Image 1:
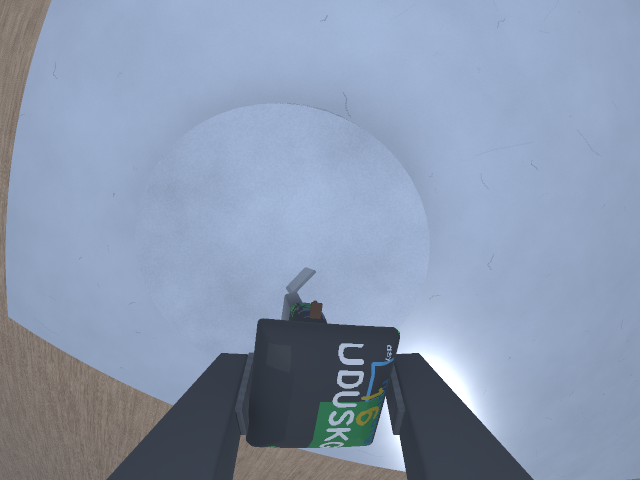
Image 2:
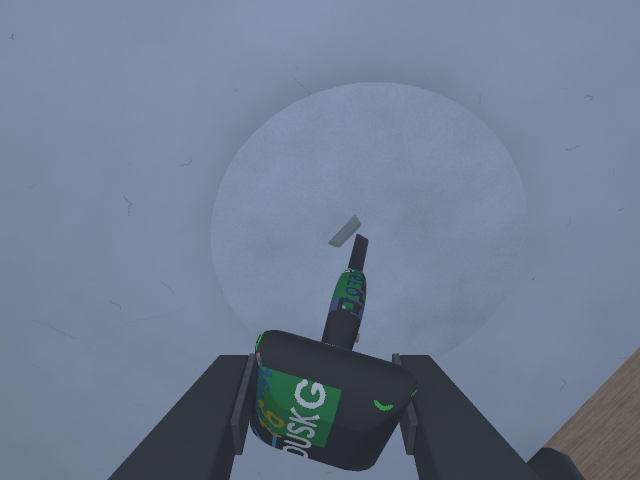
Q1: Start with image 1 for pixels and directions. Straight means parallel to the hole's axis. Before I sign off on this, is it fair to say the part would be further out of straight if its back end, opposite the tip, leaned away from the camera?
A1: No

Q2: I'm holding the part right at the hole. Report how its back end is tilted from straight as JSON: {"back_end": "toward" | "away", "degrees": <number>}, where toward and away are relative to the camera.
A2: {"back_end": "toward", "degrees": 15}

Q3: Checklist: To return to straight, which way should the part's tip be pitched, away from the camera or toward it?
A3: The tip should be pitched 15° toward the camera.

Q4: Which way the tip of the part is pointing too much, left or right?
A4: It points too much to the left.

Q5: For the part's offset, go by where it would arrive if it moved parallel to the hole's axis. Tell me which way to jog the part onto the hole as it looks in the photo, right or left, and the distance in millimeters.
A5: Right, 3.3 millimeters

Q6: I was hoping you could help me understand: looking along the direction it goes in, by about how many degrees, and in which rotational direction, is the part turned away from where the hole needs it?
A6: 30° counterclockwise

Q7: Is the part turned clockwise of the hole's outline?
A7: No.

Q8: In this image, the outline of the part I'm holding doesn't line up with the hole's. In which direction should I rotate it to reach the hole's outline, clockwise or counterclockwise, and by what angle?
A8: Clockwise, 30°.

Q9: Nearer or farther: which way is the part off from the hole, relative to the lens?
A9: Farther
